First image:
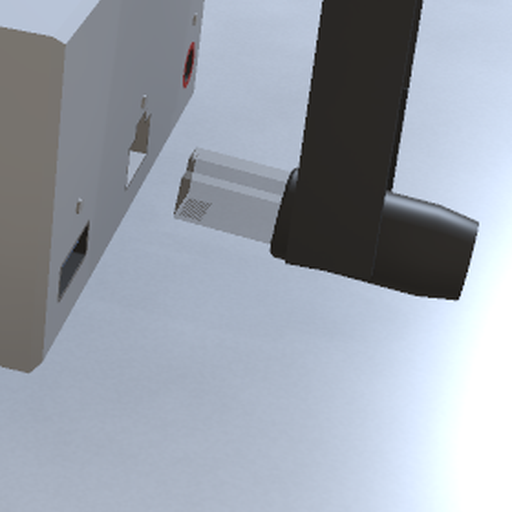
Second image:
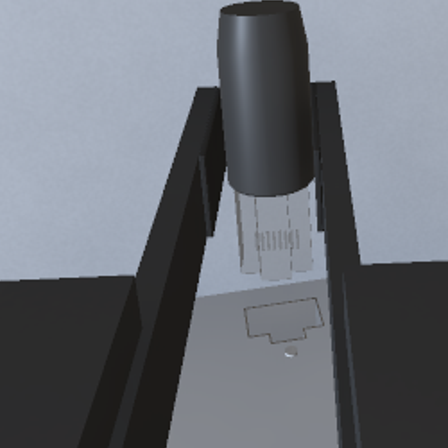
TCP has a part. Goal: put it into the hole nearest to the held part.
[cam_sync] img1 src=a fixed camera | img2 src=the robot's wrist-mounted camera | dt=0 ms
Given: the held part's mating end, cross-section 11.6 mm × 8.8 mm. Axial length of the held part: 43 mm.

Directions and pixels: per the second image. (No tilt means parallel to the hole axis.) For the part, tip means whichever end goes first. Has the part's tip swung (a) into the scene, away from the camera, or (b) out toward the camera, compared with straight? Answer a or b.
b

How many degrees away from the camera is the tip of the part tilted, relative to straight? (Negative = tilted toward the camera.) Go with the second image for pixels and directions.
-4°

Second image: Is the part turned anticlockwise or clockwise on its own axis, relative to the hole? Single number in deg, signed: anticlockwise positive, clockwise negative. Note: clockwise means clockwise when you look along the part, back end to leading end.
-9

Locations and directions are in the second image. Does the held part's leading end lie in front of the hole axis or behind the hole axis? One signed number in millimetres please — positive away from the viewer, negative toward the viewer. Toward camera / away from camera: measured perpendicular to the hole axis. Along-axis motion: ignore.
+4.0
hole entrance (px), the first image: [138, 151]
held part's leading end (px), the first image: [185, 185]
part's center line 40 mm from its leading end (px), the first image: [446, 255]
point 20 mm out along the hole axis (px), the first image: [268, 178]
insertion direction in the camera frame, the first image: [-0.96, -0.20, 0.19]
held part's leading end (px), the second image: [277, 262]
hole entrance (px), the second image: [283, 317]
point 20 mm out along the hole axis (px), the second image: [276, 210]
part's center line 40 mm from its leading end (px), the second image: [261, 28]
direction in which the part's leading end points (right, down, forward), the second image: [0.05, 0.97, 0.25]
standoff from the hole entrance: 7.8 mm
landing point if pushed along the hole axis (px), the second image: [280, 301]
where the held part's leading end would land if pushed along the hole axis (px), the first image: [135, 175]

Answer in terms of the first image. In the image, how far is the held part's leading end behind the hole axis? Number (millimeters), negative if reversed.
+2.0

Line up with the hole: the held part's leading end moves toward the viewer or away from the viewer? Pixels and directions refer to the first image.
toward
